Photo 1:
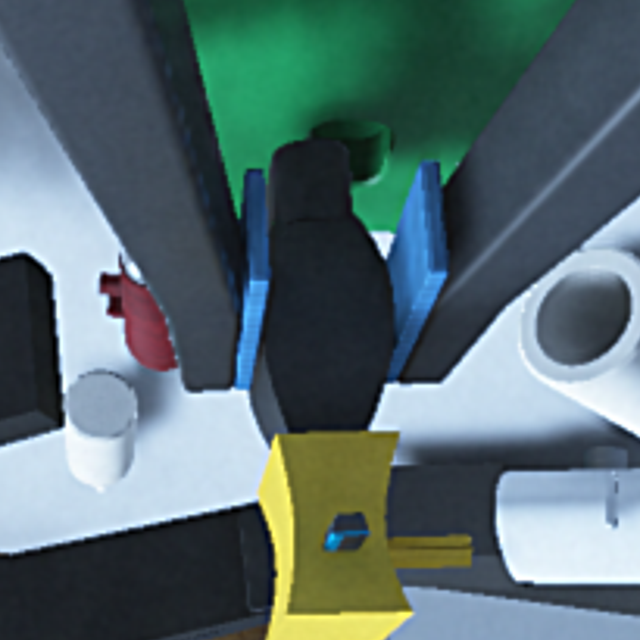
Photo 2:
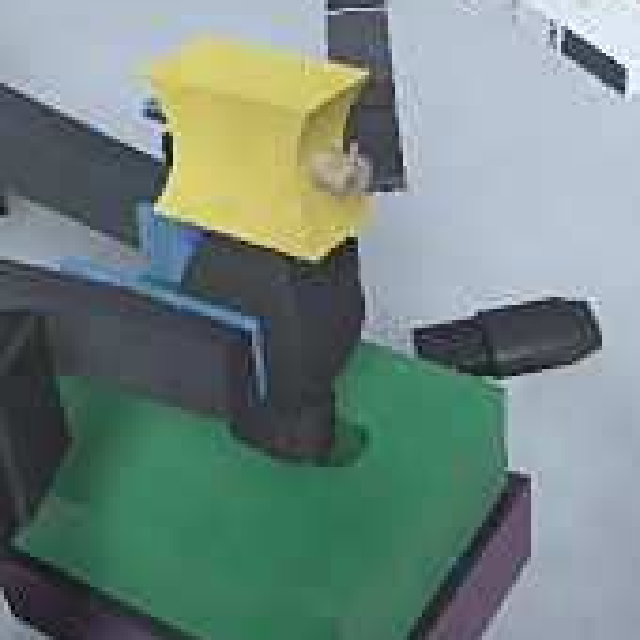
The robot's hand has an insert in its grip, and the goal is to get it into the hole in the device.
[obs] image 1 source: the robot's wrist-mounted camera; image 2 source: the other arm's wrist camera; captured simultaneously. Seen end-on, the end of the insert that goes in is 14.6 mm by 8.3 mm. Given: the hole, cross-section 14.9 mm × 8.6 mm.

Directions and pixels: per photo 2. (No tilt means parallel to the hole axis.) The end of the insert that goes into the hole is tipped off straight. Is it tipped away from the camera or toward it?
toward
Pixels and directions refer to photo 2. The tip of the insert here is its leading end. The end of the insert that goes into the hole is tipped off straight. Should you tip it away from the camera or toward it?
away
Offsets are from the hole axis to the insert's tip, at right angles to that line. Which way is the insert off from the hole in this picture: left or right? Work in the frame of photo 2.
left
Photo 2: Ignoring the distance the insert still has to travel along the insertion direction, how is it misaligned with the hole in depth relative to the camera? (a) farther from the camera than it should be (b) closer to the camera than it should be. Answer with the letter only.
b
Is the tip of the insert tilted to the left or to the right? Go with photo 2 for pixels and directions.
The tip is tilted to the left.
